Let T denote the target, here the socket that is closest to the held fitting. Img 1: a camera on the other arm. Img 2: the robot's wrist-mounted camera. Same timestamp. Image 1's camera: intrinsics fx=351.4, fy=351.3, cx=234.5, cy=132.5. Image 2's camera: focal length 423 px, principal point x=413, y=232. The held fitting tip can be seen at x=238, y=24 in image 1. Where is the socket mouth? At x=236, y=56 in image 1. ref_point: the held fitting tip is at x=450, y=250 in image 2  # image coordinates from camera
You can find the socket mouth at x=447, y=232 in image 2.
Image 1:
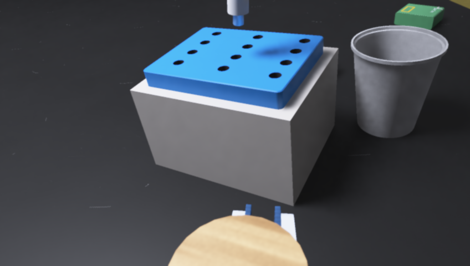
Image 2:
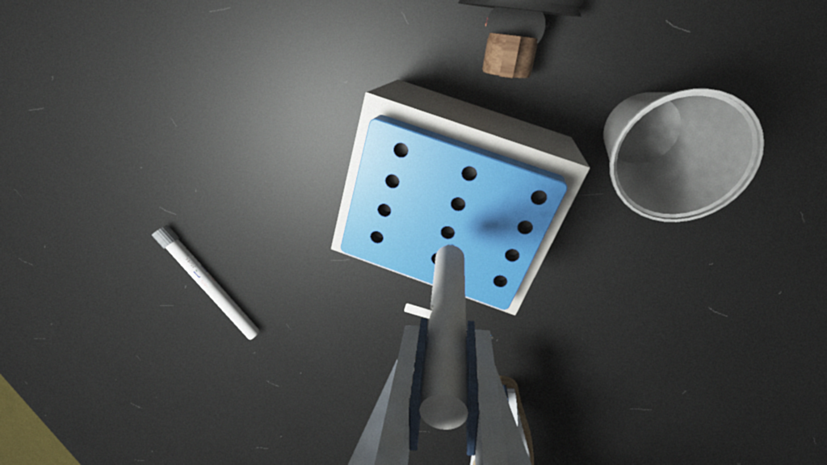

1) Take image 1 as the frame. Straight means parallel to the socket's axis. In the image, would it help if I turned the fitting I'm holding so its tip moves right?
Yes
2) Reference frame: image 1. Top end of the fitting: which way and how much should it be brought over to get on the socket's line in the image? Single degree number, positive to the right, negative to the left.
-6°
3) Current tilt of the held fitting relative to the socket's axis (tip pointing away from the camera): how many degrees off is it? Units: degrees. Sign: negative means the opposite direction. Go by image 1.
2
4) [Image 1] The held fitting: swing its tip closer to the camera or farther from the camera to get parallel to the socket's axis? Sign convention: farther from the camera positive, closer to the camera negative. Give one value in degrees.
-2
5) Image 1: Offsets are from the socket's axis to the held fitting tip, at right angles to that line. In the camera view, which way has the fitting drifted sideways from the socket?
To the right
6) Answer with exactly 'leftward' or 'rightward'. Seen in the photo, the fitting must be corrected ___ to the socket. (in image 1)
leftward
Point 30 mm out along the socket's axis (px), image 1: x=228, y=1
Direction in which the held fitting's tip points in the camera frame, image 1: [0.02, 0.79, 0.61]
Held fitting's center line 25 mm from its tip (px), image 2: x=449, y=283
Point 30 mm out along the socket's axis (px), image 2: x=437, y=265
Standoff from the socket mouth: 18 mm
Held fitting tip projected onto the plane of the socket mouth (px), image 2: x=455, y=231
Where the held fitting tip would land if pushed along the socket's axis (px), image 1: x=242, y=56
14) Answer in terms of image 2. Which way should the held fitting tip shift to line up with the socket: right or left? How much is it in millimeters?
3 mm left
